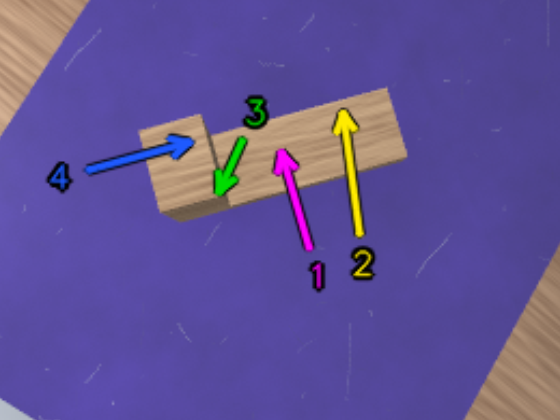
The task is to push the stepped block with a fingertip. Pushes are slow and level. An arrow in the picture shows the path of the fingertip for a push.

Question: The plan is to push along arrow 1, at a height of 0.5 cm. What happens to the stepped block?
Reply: It slides, and turns counterclockwise by about 35° (seen from above).
